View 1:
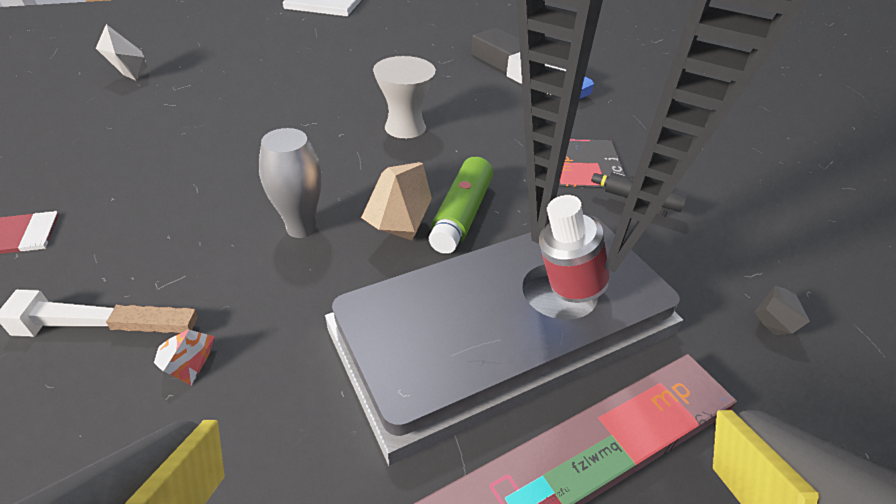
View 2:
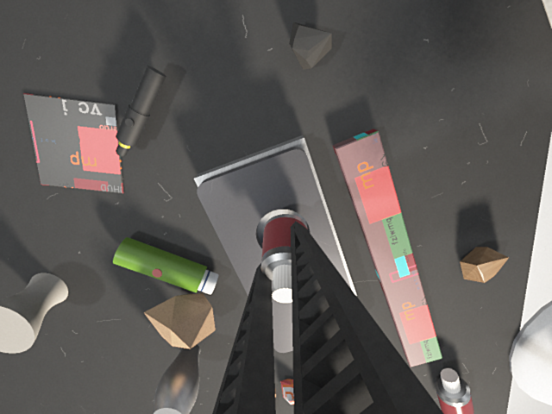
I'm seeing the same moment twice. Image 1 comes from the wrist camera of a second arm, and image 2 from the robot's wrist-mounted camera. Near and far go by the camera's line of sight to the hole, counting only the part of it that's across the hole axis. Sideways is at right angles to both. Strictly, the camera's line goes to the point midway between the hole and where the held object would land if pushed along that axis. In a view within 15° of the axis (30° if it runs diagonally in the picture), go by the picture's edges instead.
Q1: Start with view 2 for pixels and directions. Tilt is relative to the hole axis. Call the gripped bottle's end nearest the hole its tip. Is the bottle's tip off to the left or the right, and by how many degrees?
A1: The right, 3°
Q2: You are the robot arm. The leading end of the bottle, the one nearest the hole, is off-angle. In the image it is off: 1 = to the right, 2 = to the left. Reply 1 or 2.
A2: 1
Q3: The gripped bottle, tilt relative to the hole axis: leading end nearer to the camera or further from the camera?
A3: Nearer
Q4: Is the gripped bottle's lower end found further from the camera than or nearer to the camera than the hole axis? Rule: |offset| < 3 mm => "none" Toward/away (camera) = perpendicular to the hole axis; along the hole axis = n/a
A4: Nearer
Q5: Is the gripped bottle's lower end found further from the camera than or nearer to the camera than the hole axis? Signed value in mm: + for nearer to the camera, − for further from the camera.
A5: 7.0
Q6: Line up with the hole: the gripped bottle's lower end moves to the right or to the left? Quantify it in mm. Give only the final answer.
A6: Left, 1.7 mm
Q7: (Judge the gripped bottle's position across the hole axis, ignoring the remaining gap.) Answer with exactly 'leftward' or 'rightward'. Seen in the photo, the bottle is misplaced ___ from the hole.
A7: rightward
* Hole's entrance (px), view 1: [559, 290]
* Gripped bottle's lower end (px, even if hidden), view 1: [580, 283]
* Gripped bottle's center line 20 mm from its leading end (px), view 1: [572, 247]
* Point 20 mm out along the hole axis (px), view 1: [569, 253]
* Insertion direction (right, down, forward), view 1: [-0.04, 0.71, 0.70]
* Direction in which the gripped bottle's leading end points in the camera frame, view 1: [0.30, 0.67, 0.68]
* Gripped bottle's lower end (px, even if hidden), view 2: [285, 226]
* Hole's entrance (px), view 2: [282, 234]
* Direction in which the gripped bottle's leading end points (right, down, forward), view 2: [0.03, -0.67, 0.74]
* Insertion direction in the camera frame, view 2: [0.00, -0.37, 0.93]
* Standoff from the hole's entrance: 4.9 mm
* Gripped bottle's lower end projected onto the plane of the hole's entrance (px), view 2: [285, 222]
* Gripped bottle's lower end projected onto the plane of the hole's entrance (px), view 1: [578, 291]
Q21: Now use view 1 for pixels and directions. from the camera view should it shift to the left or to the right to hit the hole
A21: to the left
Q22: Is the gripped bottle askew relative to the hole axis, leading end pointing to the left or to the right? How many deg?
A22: Right, 18°
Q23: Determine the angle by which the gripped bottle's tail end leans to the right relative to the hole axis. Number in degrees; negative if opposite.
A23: -18
